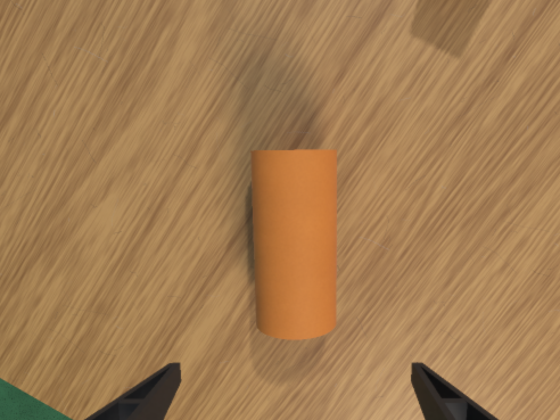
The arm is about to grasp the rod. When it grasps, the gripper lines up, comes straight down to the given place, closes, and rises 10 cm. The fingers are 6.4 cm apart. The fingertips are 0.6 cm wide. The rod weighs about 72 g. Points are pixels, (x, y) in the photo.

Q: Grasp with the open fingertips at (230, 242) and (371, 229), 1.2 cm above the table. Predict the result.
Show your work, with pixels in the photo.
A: Way in: clear.
The fingers overlap it by 2.4 cm from their tips.
Width at the pads: 3.6 cm
Once gripped, the pads press on it head-on.
Weight: about 72 g
Center of mass: (295, 239), 0.0 cm horizontally from the middle of where it's gripped
The pads can hold that.
Answer: It's held firmly, and lifts cleanly.
